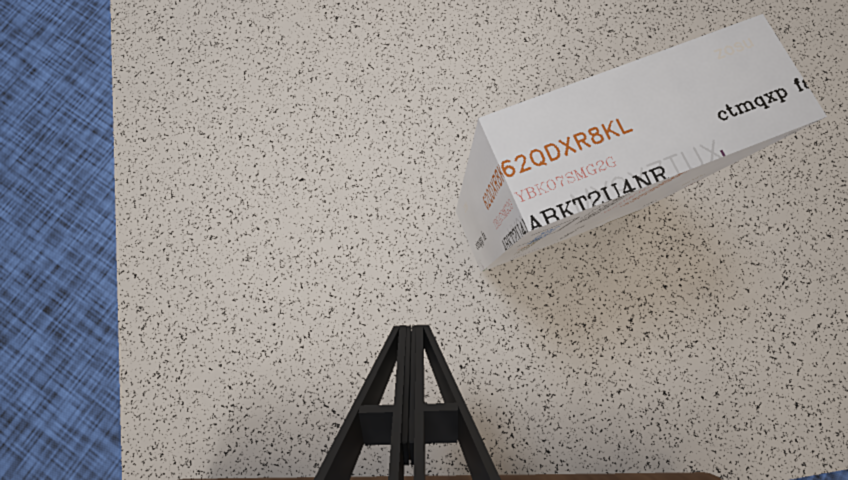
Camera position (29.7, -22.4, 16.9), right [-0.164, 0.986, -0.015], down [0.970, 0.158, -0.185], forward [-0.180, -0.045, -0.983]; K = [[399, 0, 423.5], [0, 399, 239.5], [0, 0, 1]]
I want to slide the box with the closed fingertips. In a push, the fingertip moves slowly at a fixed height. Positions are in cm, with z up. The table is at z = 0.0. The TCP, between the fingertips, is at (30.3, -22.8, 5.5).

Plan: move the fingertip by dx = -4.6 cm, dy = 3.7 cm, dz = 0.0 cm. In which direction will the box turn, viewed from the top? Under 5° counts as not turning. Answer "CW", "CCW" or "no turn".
no turn

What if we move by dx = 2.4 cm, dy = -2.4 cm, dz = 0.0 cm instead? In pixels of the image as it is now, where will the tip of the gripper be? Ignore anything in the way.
(309, 410)

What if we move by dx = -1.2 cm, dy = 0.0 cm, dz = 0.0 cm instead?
(419, 291)

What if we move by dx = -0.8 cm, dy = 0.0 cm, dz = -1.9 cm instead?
(418, 307)

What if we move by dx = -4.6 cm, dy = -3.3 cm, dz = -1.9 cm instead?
(343, 185)

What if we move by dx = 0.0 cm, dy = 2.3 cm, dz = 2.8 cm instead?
(515, 361)

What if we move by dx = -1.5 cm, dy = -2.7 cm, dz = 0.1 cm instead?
(328, 266)

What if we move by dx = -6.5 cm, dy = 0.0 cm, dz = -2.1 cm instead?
(445, 149)
